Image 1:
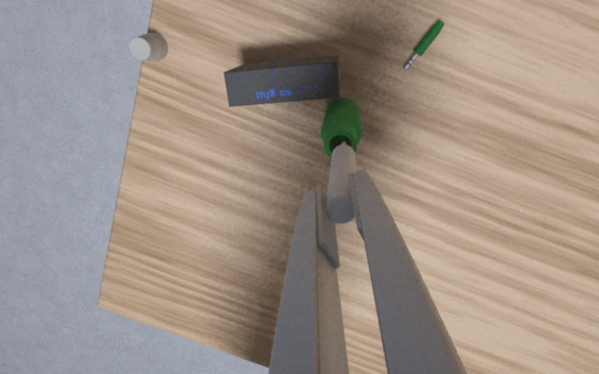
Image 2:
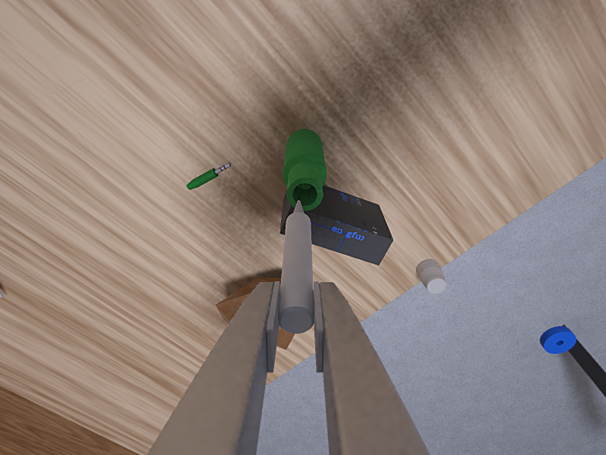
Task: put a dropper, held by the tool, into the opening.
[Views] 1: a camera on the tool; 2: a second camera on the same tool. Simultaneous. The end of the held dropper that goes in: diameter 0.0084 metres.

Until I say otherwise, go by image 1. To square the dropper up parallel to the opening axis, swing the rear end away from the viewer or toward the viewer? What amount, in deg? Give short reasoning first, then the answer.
If it were straight, the dropper would be seen about 16° from end-on
It's seen about 16° from end-on
Its rear end leans 16 - 16 = 0°
Answer: 0°
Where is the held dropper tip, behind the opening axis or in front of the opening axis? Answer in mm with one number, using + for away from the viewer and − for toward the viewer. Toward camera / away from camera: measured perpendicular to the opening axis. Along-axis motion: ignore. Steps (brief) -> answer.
Image 1: leading end at (343, 142), opening at (340, 145)
Image 2: leading end at (298, 201), opening at (304, 194)
Let g be the gap along the axis, d the offset away from image 1's camera, and s the offset to the right in image 1
s ≈ 2.1 mm
In image 1 it looks -1.9 mm out along the axis: 0.28 g + 0.96 d - 0.01 s = -1.9
In image 2 it looks 3.8 mm out along the axis: 0.41 g - 0.81 d - 0.42 s = 3.8
Solving: g = 4.8 mm, d = -3.4 mm
Answer: -3.4
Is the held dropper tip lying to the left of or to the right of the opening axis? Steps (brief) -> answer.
Leading end at (343, 142), opening at (340, 145)
Gap along the axis ≈ 4.7 mm
Pushed straight in, it lands at (343, 140)
Its miss has a component of 3.4 px to the right
Scale that way ≈ 1.62 px/mm
Offset = 3.4 / 1.62 = 2.1 mm
Answer: Right
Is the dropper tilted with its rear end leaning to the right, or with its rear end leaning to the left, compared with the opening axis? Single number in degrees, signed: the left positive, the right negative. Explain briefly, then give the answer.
Leading end at (343, 142)
50 mm back along its center line: (342, 170)
If it were straight, that would be at (342, 170)
The difference has a component of 0.0 px to the left
At about 2.04 px/mm, that's 0.0 / 2.04 = 0.0 mm
Its rear end leans asin(0.0 / 50) = 0° that way
Answer: 0
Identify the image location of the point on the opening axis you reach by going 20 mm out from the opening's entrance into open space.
(339, 155)
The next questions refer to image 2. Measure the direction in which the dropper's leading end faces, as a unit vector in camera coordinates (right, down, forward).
[0.00, -0.49, 0.87]
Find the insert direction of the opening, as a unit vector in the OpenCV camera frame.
[0.00, -0.49, 0.87]
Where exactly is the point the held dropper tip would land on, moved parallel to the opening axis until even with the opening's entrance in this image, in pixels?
(298, 198)
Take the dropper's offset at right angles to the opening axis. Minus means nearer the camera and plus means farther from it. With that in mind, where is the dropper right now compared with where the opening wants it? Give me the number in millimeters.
+2.1 mm
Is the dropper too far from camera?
Yes
